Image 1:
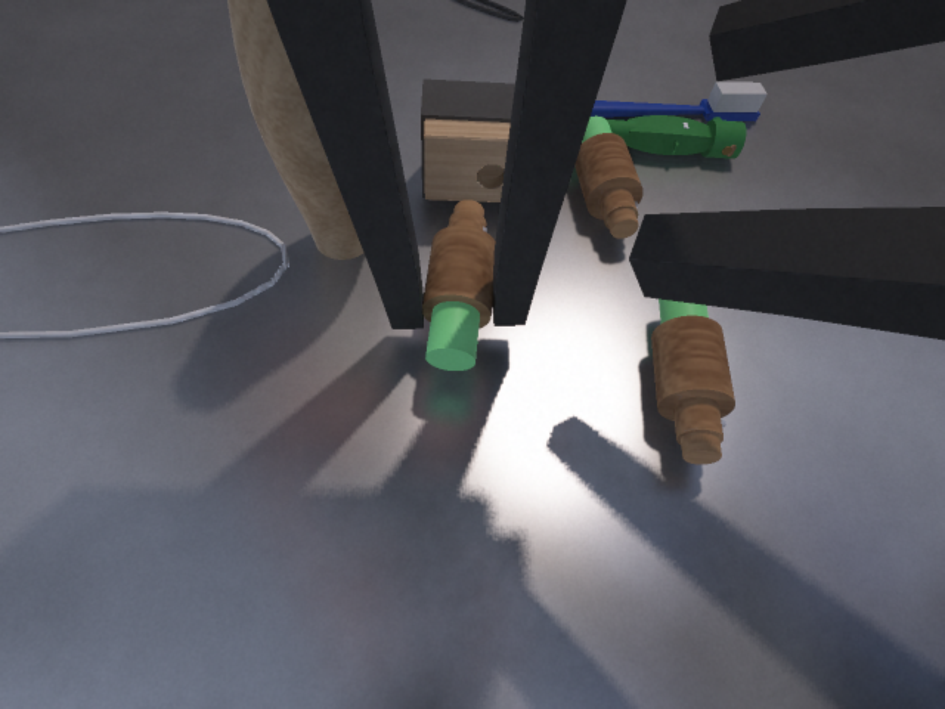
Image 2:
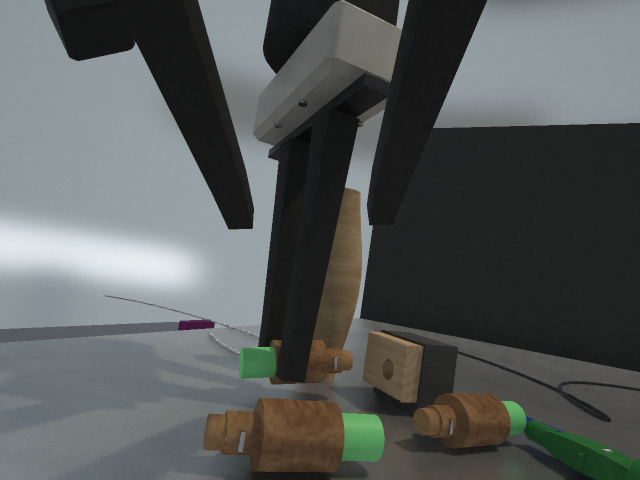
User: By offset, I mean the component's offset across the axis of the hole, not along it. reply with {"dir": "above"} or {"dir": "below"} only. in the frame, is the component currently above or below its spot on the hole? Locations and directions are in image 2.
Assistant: {"dir": "above"}

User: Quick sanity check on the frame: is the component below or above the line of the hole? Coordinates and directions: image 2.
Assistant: Above

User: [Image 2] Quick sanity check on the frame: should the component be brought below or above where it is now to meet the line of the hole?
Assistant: Below

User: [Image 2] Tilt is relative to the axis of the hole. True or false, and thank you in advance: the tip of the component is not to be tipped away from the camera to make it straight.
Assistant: False

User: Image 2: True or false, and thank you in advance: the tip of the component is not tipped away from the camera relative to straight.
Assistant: True

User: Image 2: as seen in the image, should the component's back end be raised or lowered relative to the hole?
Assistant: it should be raised.

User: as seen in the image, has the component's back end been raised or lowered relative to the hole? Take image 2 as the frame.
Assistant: it's been lowered.

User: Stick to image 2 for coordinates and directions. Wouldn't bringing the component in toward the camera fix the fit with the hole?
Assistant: Yes

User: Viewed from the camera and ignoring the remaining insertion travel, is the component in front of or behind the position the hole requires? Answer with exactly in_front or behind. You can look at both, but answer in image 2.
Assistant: behind
